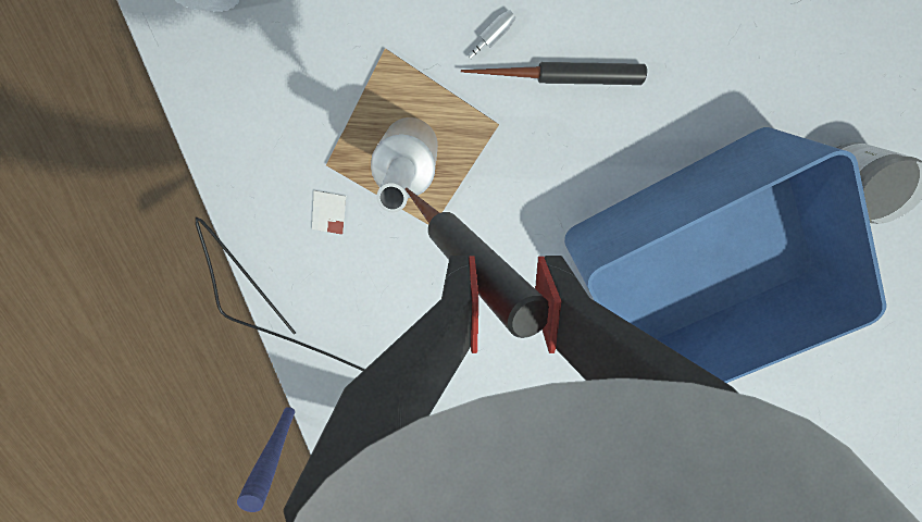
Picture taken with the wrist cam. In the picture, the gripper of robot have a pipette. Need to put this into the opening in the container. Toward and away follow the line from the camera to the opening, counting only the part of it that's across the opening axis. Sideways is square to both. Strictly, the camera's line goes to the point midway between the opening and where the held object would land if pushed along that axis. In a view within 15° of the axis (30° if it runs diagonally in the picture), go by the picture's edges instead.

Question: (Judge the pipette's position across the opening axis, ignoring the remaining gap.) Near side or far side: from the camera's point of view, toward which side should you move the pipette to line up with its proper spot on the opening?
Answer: Far side

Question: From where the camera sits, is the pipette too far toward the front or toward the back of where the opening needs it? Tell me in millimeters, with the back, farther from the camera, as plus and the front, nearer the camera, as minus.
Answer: -8 mm

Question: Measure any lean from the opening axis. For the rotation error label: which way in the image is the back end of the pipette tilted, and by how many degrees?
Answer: Right, 20°

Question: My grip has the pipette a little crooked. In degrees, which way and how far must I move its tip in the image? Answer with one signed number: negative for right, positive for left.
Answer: -20°
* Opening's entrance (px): (391, 198)
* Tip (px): (406, 189)
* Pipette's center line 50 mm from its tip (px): (441, 225)
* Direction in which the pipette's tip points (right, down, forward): [-0.35, -0.44, 0.83]
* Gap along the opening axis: 3 mm
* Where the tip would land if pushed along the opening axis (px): (407, 186)
